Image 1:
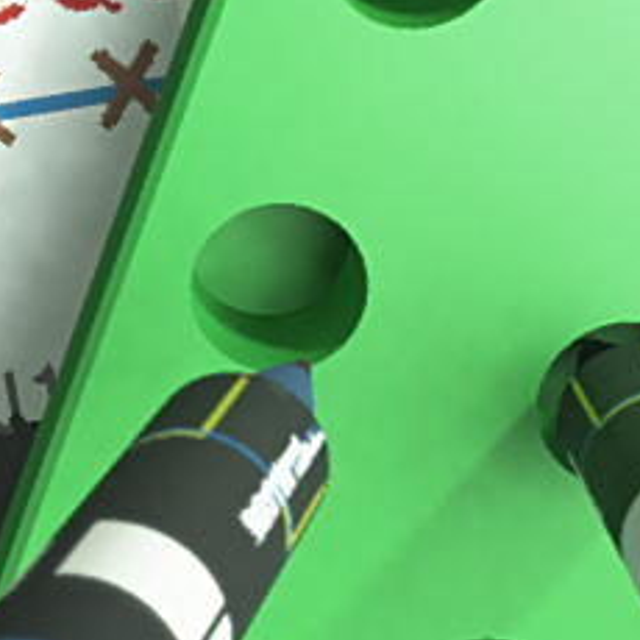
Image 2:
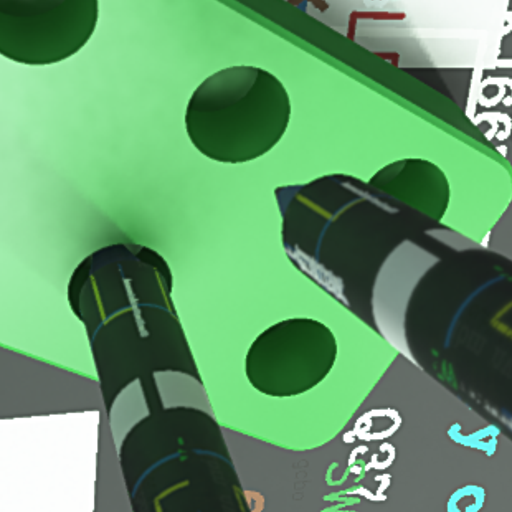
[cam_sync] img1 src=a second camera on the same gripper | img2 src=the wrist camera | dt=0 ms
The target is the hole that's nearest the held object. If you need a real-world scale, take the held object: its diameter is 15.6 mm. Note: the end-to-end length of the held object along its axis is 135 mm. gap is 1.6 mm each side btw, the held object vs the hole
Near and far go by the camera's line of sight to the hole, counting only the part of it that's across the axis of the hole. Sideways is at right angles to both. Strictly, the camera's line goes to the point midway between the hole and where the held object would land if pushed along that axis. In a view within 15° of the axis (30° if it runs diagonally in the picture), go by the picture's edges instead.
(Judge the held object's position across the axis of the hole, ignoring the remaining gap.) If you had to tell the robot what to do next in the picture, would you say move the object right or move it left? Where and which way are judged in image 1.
I'd say move it left.
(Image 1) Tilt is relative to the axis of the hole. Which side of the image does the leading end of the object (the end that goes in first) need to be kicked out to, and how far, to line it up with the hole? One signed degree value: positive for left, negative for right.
16°
